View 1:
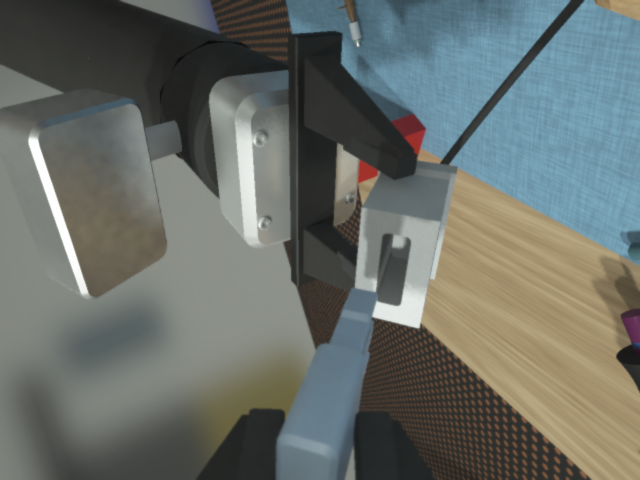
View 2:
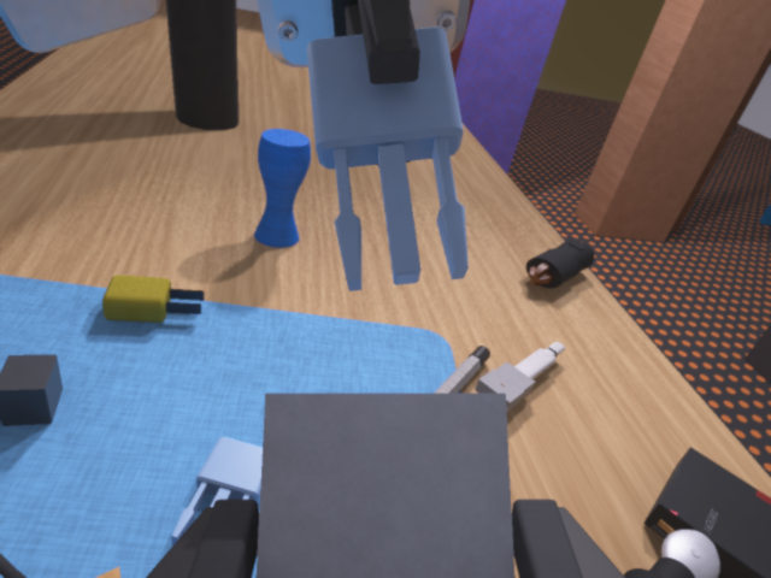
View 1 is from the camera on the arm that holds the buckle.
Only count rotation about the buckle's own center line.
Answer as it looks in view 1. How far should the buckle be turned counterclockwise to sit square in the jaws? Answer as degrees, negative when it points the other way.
2
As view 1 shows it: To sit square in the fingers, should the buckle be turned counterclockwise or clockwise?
counterclockwise
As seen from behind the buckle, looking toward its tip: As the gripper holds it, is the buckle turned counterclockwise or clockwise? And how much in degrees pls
clockwise, 2 degrees
